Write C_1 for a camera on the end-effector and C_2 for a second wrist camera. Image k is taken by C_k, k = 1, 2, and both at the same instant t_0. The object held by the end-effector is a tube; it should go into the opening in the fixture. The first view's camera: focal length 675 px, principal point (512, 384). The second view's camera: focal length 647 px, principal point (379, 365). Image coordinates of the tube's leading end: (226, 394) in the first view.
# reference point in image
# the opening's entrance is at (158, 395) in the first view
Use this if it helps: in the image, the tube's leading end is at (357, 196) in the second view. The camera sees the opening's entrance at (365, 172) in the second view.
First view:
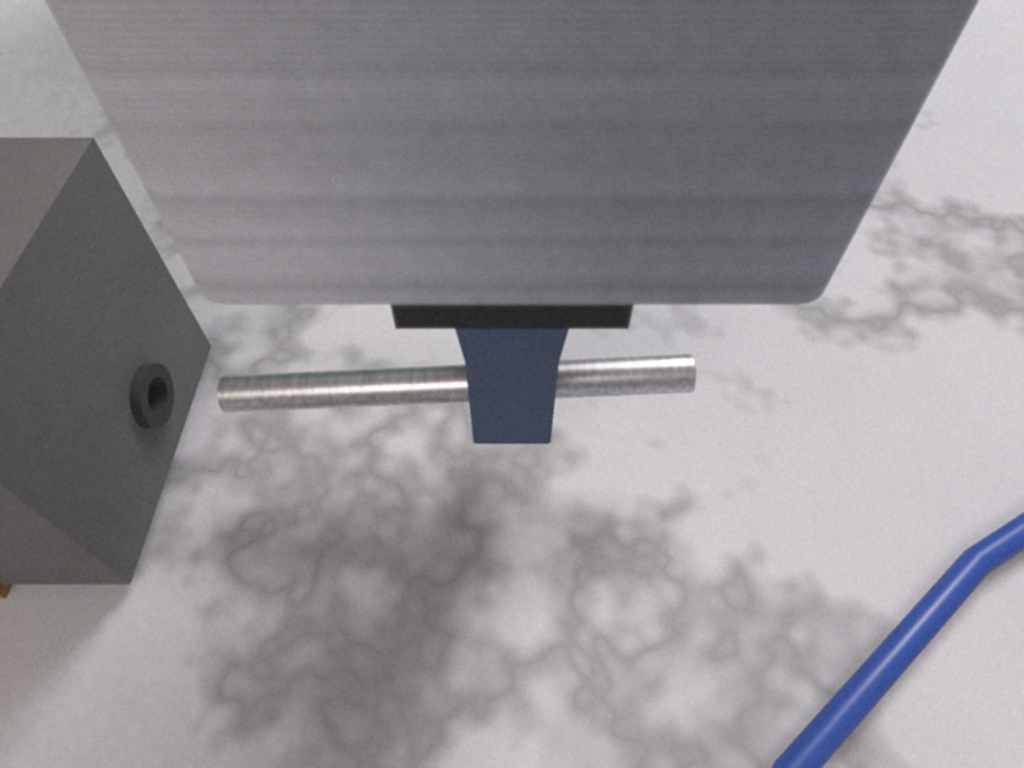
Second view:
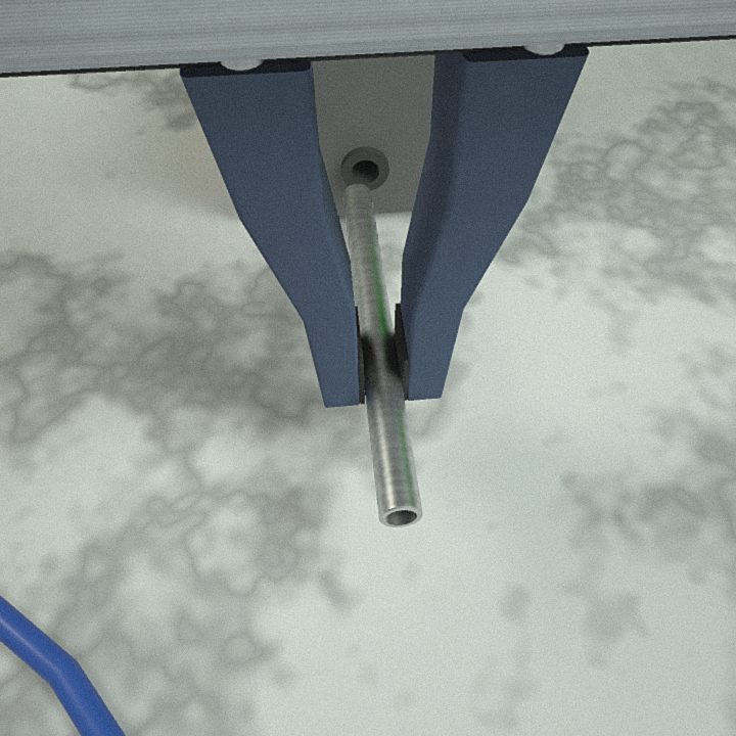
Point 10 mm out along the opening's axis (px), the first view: (200, 395)
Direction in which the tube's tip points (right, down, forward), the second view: [-0.10, -0.76, 0.64]
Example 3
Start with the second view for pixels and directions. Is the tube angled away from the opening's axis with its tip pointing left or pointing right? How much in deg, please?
1° left
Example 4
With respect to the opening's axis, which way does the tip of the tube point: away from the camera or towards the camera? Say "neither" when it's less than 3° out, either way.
Away
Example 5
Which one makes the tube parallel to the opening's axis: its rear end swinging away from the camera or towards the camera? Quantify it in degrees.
4° away
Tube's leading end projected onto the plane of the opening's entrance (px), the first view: (140, 394)
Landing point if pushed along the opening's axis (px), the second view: (352, 155)
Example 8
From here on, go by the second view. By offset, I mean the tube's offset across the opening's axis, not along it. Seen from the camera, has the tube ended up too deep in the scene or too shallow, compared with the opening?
Too shallow
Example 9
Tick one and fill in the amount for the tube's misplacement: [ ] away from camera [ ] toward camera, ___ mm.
Toward camera, 6.6 mm
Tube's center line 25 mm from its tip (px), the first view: (335, 389)
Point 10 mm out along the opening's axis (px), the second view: (368, 192)
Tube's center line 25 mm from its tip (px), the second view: (364, 251)
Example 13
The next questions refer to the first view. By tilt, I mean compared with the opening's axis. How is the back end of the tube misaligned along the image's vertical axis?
Tilted up
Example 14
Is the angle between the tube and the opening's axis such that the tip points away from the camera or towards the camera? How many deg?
3° away
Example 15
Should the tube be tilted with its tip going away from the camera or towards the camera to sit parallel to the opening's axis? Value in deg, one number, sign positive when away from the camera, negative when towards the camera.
-3
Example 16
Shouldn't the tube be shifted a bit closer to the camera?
No
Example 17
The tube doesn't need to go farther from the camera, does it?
Yes, it does.
